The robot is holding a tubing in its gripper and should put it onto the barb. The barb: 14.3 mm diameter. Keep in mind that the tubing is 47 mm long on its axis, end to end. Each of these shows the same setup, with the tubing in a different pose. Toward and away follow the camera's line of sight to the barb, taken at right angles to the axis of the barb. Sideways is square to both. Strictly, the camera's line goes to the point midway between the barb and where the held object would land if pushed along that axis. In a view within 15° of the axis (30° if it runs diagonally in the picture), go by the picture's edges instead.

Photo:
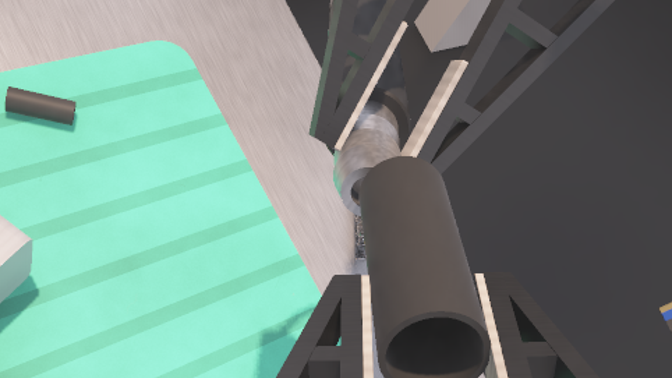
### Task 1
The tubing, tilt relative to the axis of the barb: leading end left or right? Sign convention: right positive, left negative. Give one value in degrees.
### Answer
-3

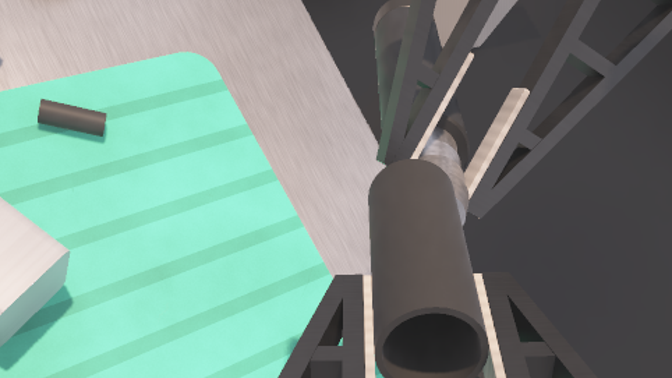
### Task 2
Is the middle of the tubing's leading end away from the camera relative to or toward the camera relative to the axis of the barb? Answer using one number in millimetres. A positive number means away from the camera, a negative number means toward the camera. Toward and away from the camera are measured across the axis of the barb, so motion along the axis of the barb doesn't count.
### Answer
-7
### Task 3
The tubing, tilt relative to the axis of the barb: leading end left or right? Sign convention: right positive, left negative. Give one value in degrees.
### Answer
0

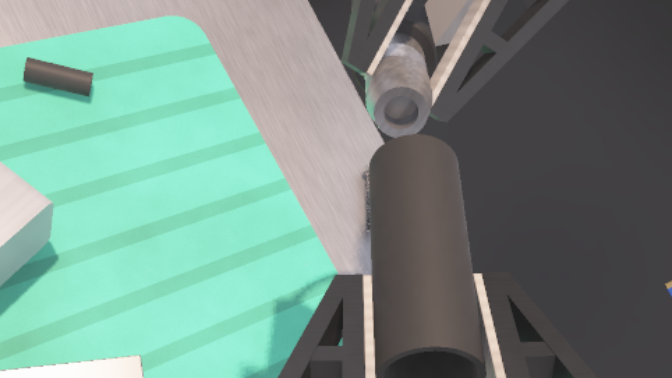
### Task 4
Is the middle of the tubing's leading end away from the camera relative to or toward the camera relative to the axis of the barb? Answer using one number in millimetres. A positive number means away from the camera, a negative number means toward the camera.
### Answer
4
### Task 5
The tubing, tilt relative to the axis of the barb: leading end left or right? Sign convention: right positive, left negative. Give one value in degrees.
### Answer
2

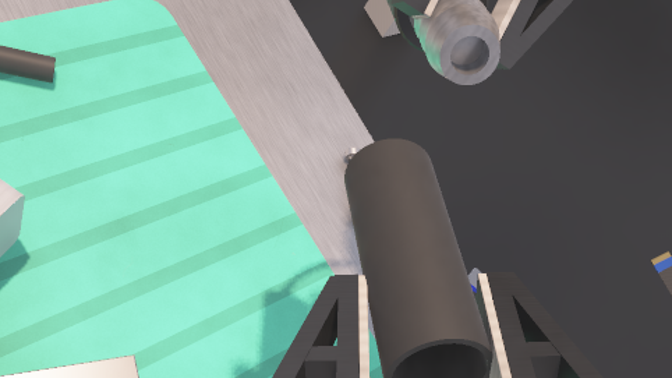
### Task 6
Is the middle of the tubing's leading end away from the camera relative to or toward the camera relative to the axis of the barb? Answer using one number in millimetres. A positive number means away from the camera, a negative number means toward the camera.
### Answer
13

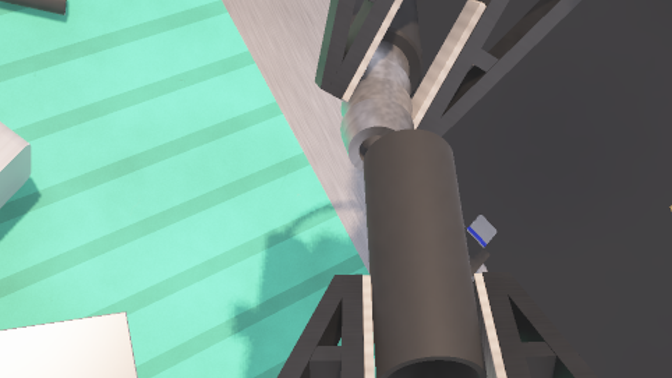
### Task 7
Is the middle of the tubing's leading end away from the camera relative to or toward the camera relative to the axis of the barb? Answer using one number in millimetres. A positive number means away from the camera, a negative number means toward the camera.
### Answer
2
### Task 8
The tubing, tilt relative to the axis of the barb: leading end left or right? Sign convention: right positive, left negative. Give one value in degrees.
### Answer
-2

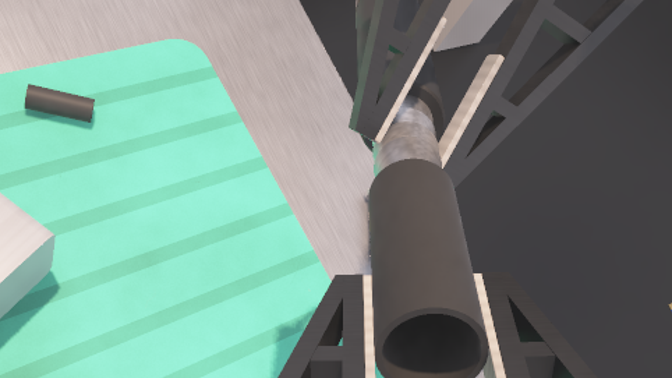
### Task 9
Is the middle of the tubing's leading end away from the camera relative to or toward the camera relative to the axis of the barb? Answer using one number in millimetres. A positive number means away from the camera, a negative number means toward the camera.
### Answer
0
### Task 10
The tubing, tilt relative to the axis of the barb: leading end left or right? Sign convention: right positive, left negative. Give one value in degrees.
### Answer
0

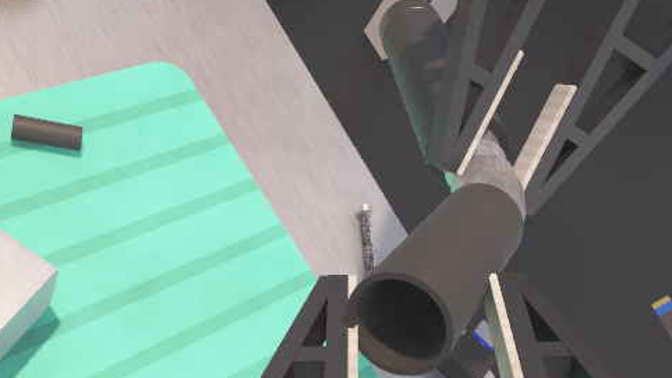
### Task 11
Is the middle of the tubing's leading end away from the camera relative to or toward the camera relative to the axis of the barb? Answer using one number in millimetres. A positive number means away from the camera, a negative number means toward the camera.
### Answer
-3
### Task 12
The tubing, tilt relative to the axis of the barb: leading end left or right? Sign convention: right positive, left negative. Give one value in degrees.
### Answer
21

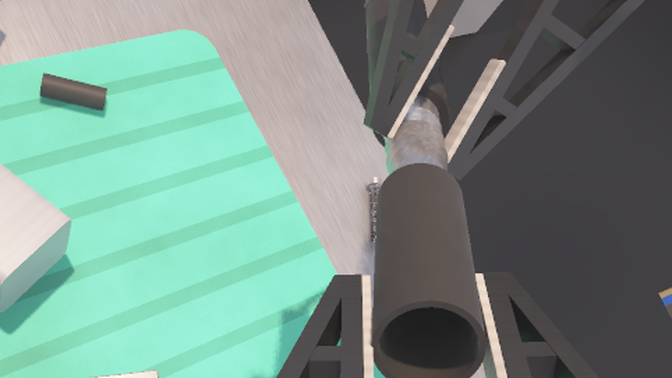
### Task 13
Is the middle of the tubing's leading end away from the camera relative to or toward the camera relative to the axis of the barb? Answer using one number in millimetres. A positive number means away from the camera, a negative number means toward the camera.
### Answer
-6
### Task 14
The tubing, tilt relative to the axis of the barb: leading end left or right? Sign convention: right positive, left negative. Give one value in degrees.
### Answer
2
